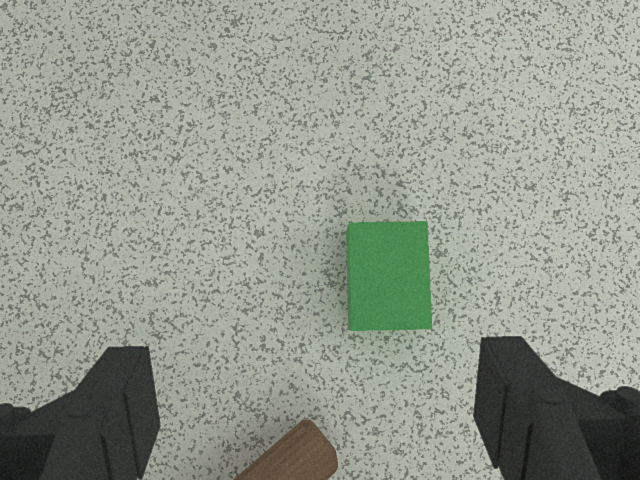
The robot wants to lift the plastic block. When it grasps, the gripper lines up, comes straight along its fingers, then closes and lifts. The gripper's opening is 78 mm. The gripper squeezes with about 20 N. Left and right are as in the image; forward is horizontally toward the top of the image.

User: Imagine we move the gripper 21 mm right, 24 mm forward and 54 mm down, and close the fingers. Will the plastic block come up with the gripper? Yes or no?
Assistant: No

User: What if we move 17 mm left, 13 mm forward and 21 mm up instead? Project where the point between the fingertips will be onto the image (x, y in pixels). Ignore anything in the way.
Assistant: (237, 331)

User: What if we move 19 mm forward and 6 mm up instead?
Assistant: (316, 303)
